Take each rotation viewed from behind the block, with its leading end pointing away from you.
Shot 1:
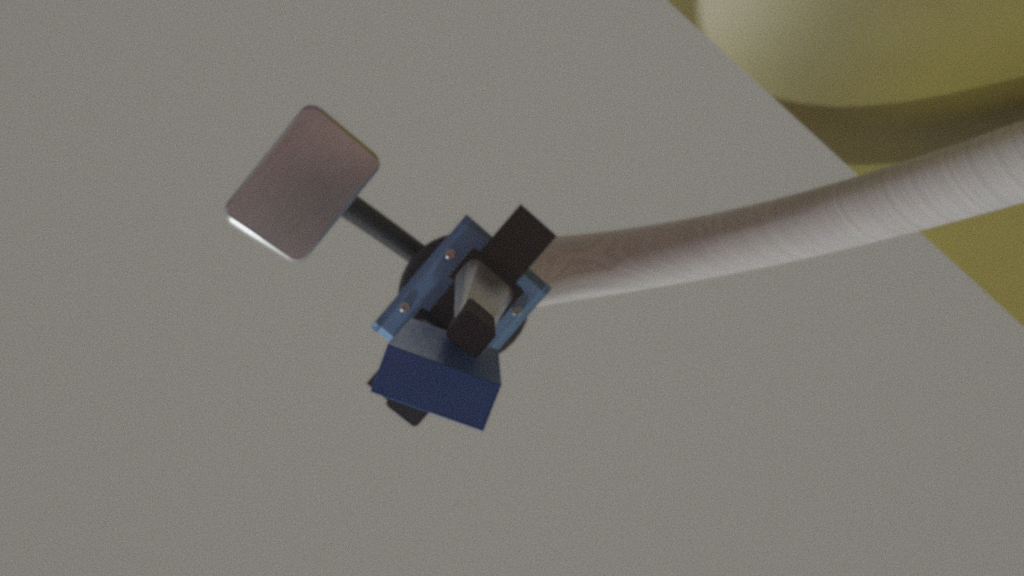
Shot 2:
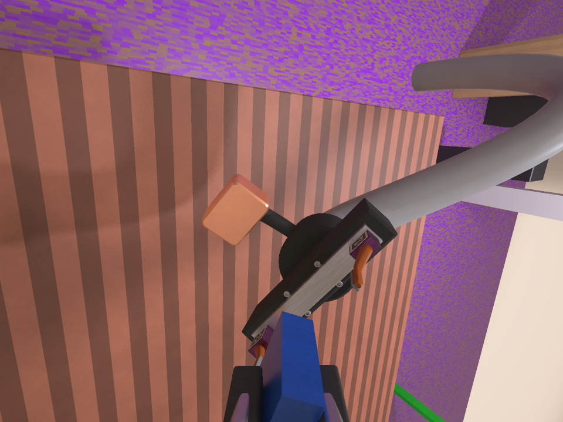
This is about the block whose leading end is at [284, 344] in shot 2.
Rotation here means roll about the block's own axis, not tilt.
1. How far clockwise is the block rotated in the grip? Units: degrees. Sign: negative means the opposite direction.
20
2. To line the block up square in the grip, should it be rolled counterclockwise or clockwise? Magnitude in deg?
counterclockwise, 20°
